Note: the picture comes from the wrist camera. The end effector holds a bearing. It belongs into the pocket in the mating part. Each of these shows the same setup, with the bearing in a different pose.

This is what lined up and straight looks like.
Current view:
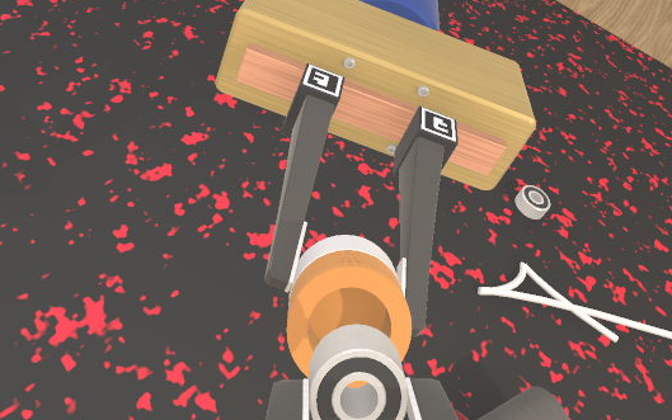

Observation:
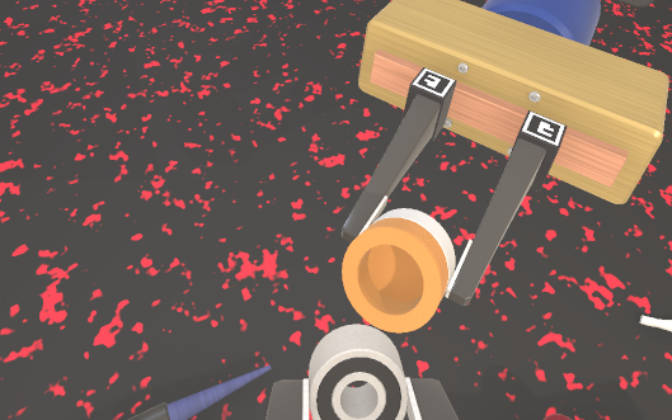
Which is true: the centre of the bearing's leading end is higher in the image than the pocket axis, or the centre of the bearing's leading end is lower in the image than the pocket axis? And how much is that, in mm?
Lower, 0.7 mm
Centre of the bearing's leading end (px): [355, 370]
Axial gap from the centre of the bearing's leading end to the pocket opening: 50.3 mm

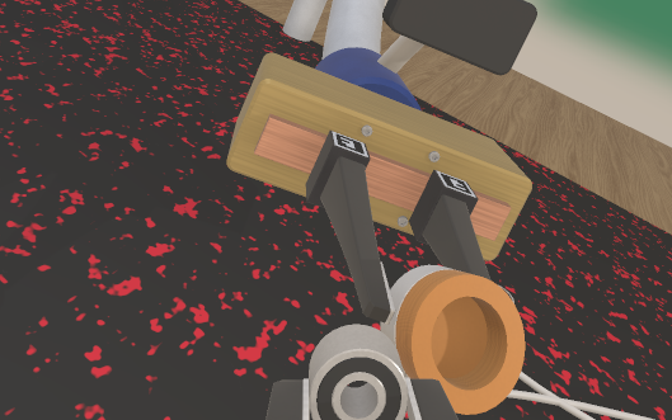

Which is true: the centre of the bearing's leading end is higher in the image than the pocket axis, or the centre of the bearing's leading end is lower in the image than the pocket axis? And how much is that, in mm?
Lower, 1.7 mm
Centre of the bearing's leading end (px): [355, 370]
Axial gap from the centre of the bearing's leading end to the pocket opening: 8.9 mm
